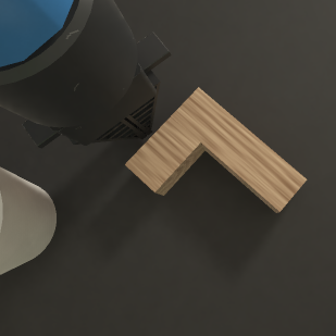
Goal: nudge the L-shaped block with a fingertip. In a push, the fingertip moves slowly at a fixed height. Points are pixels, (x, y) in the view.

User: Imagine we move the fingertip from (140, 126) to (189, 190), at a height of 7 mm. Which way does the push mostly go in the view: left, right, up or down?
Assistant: down

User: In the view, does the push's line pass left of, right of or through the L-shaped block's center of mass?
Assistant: Left of it

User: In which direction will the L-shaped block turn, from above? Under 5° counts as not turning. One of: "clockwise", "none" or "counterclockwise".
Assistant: counterclockwise
